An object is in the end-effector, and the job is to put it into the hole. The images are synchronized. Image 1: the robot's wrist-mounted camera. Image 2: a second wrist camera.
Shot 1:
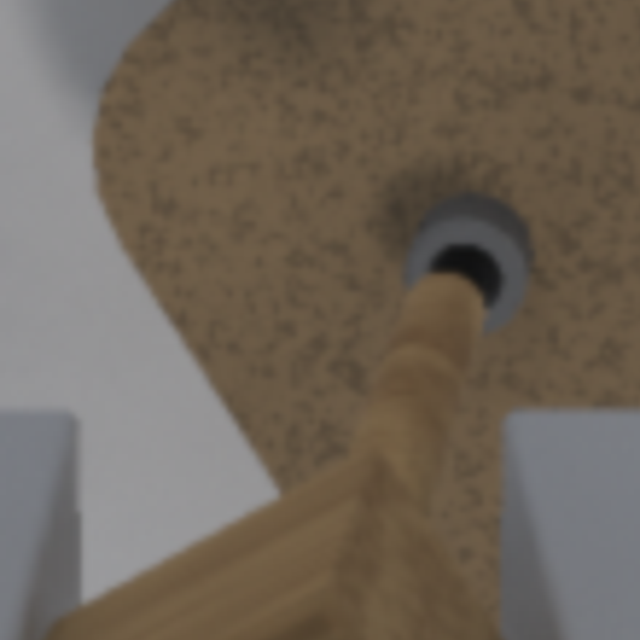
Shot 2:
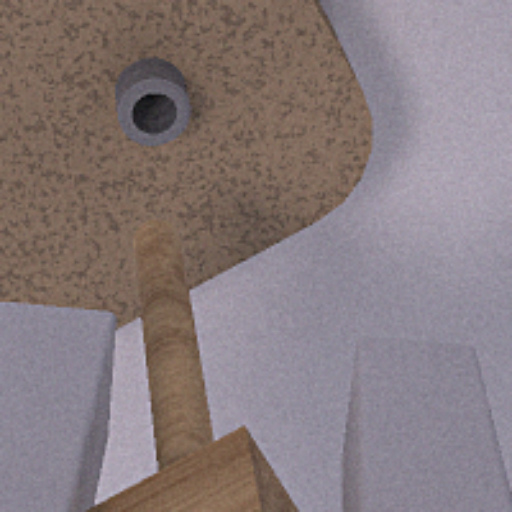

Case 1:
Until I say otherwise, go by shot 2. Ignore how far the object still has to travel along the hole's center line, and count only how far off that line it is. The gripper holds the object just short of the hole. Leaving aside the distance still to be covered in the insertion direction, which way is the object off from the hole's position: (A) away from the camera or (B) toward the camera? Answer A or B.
A
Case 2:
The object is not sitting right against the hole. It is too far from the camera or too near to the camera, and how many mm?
Too far from the camera, by 4.2 mm.
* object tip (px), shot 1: x=444, y=311
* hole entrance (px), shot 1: x=464, y=279
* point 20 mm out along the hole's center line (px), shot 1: x=428, y=392
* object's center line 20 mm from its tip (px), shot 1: x=398, y=448
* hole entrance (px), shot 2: x=154, y=113
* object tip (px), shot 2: x=156, y=240
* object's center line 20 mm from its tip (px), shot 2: x=172, y=356
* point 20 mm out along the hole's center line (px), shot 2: x=168, y=201
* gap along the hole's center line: 19.3 mm
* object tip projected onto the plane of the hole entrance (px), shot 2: x=144, y=152
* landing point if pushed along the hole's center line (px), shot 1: x=477, y=211
